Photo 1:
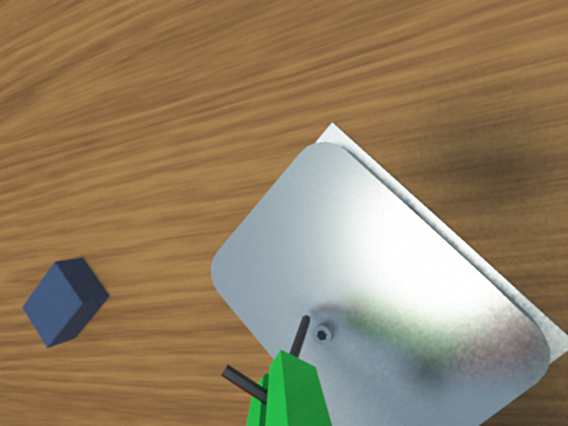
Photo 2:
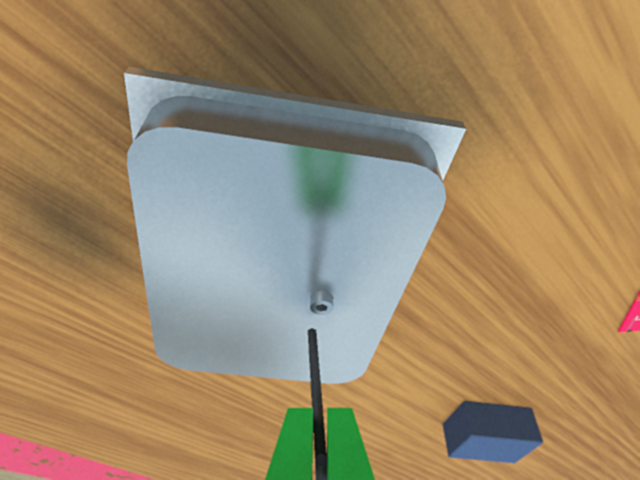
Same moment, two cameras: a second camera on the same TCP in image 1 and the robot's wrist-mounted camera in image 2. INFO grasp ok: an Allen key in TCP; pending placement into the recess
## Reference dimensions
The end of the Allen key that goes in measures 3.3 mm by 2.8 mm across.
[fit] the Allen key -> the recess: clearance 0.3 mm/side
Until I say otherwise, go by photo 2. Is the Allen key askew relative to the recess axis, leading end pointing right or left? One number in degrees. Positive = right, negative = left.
-4
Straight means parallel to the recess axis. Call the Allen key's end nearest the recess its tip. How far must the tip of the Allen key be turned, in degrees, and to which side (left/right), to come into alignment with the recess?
4 degrees, right
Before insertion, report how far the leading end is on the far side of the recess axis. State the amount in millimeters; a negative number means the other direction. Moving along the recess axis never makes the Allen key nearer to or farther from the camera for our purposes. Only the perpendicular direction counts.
+7.6
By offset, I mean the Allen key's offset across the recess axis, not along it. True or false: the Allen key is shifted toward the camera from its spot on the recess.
False
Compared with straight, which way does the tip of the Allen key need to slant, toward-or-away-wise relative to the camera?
Toward the camera
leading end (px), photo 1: [306, 318]
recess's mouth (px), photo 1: [321, 335]
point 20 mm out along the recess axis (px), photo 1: [302, 353]
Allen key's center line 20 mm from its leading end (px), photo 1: [296, 348]
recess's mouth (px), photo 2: [321, 308]
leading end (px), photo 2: [311, 331]
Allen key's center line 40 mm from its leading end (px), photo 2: [319, 440]
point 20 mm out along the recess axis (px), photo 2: [321, 365]
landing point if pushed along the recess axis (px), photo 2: [312, 322]
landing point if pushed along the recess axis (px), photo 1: [309, 316]
